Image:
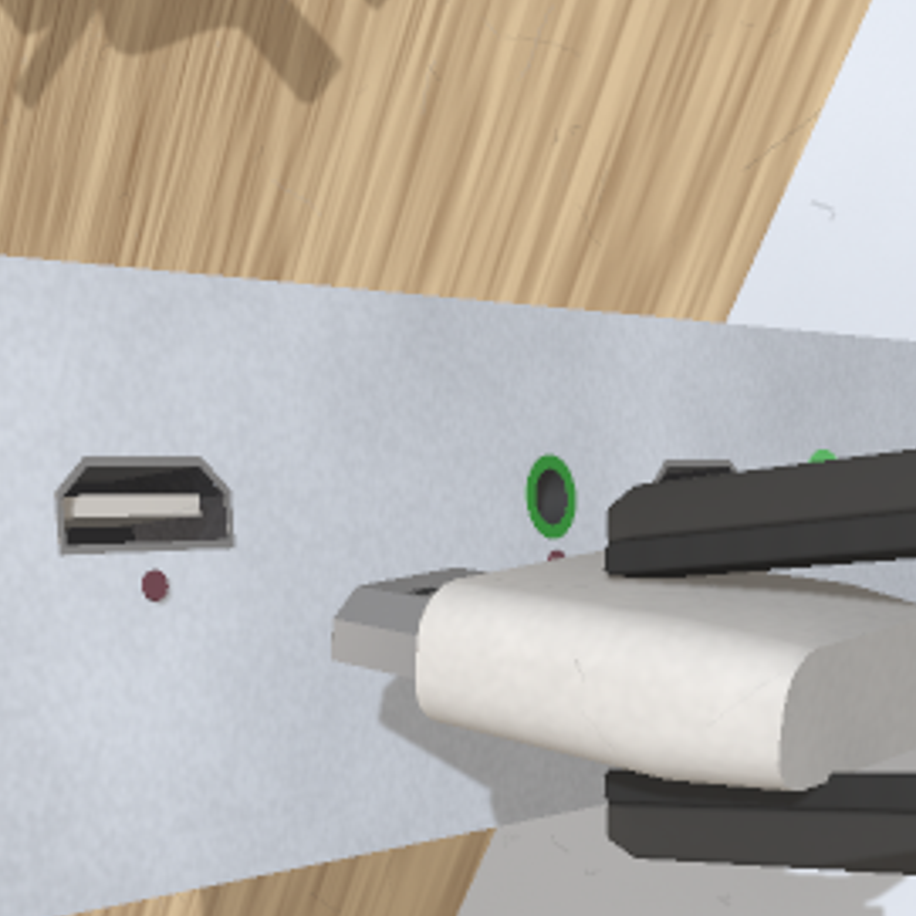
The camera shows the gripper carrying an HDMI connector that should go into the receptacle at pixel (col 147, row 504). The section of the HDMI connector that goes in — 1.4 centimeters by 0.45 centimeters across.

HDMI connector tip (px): (403, 609)
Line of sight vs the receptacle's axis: 44.1°
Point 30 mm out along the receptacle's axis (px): (558, 439)
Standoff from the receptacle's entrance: 8.9 mm
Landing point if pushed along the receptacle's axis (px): (298, 617)
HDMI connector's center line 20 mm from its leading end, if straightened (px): (692, 588)

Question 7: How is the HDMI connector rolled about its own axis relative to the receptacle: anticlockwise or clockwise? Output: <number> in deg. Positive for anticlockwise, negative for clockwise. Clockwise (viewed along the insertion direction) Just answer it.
5.1

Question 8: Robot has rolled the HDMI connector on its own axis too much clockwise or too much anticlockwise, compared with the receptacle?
anticlockwise

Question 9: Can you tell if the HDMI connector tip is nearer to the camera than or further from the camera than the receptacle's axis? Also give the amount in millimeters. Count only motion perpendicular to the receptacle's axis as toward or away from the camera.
13.4 mm further

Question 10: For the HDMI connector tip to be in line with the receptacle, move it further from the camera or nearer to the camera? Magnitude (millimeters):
13.4 mm nearer
